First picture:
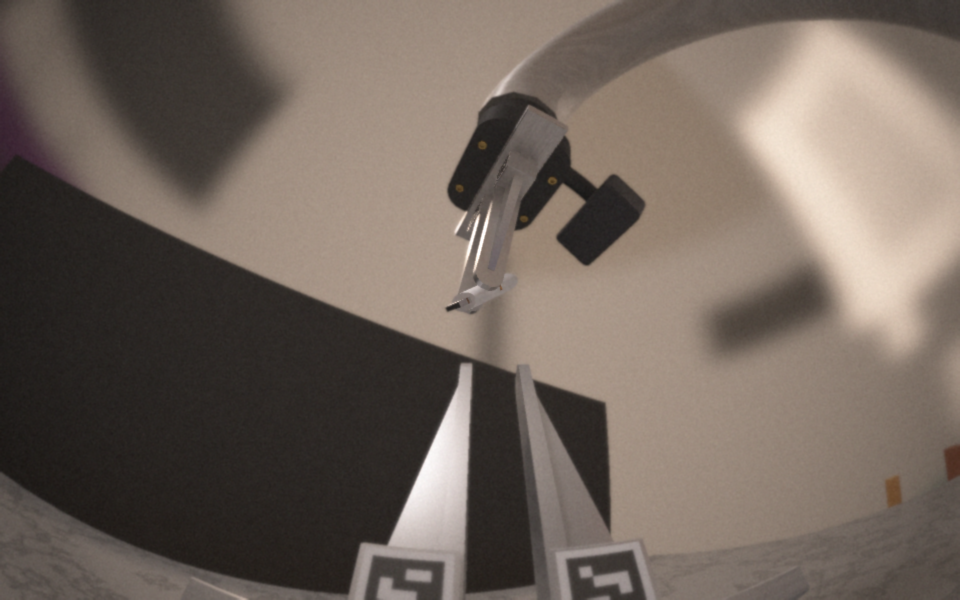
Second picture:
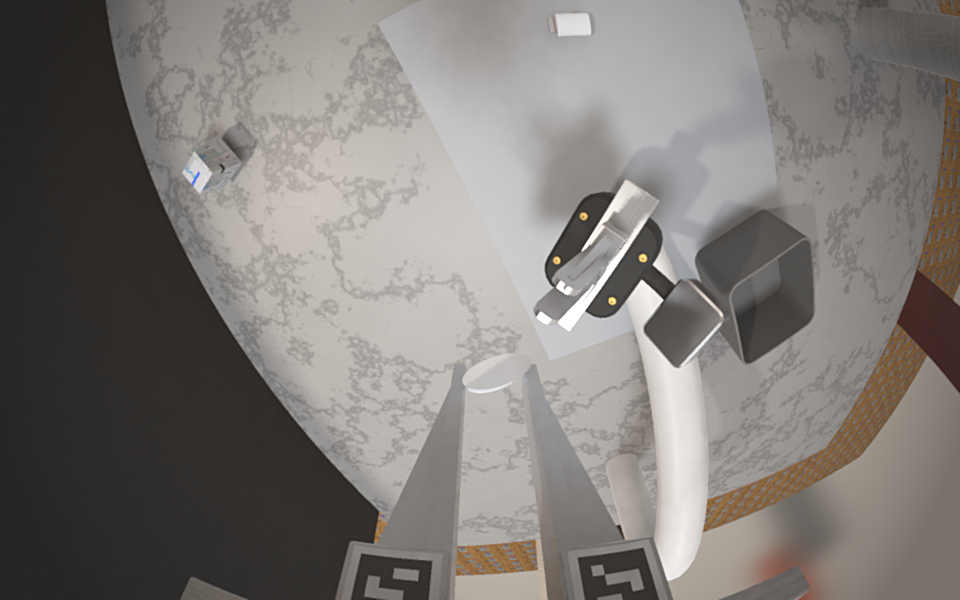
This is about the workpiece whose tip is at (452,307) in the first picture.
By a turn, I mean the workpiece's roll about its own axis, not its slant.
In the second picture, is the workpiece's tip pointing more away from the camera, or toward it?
away

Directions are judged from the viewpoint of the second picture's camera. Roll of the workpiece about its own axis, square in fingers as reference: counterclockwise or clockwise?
counterclockwise
